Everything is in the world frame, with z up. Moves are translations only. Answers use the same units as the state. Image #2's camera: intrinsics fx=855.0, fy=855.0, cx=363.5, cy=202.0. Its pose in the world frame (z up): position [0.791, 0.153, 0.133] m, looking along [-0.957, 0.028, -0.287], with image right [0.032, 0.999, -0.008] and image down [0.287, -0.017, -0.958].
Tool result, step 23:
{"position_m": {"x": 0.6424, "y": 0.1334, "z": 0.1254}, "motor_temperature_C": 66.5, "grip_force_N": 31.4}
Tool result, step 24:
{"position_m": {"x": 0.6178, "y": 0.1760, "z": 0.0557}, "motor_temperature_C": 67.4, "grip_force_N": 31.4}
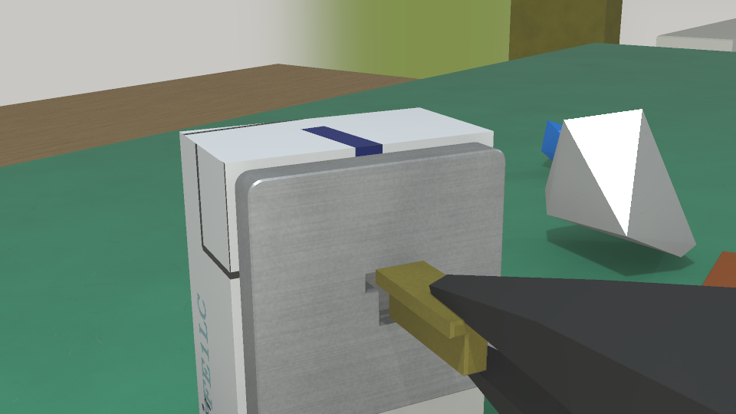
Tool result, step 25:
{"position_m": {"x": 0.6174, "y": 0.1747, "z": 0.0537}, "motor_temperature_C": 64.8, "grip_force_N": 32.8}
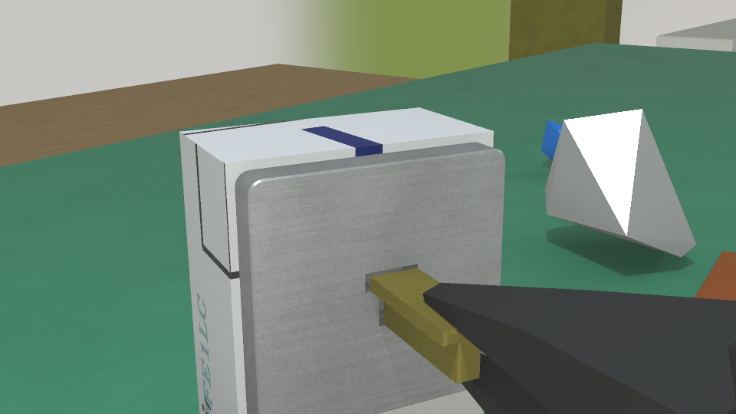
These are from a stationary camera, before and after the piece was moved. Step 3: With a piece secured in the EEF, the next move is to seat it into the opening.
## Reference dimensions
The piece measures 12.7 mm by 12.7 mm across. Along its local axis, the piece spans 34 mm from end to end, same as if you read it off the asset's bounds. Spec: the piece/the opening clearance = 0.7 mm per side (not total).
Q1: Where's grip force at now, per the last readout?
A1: 32.8 N
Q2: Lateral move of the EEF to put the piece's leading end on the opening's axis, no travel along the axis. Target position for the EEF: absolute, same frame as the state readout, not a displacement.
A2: {"x": 0.6175, "y": 0.1746, "z": 0.0537}
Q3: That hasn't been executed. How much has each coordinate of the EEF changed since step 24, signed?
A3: {"x": -0.0004, "y": -0.0013, "z": -0.0020}
